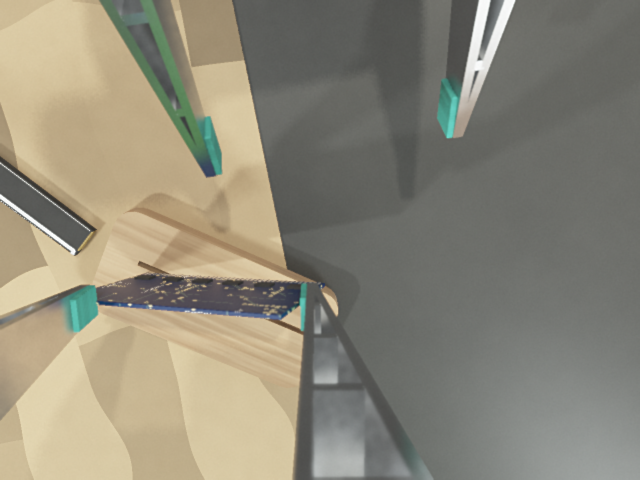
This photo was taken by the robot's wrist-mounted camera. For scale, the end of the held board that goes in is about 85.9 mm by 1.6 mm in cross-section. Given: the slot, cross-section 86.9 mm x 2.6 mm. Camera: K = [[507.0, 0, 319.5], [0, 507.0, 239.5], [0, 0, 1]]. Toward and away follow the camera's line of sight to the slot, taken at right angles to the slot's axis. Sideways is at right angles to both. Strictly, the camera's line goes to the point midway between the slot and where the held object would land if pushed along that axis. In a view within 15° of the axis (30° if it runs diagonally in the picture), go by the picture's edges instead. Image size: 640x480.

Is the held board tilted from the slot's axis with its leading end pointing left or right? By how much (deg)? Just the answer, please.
right, 18.1°
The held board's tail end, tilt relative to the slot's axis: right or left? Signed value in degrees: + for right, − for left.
-18.1
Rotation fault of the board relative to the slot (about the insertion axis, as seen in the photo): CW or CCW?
CCW
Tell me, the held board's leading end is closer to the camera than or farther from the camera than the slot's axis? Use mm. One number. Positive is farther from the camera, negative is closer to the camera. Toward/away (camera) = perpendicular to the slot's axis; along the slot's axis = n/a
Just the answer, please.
-15.4
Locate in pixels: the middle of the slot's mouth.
(225, 299)
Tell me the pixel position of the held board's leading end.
(231, 279)
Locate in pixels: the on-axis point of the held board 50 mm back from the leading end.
(167, 306)
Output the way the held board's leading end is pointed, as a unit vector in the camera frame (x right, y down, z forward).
[0.28, -0.12, 0.95]
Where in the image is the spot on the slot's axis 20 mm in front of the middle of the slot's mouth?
(217, 317)
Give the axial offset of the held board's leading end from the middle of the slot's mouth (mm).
12.0 mm
